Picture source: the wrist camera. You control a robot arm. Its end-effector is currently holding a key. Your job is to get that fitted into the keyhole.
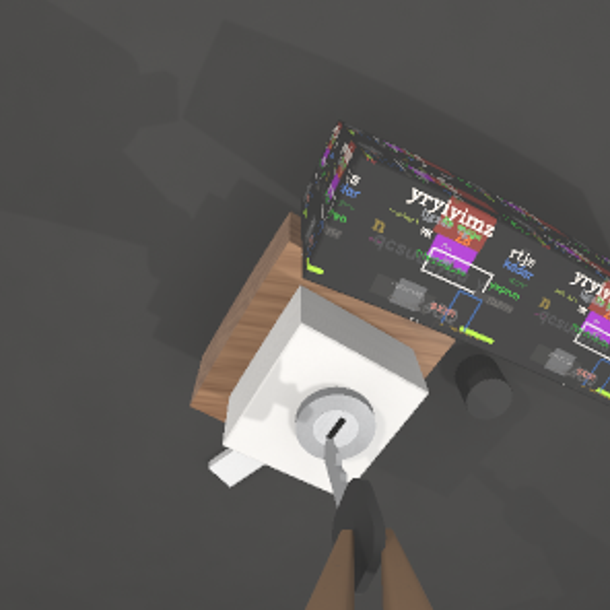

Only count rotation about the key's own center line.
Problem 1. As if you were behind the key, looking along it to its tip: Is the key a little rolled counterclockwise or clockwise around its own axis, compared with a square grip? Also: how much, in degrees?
Clockwise, 19°

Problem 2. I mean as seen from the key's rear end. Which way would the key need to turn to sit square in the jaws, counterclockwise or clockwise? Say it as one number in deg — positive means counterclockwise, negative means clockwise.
19
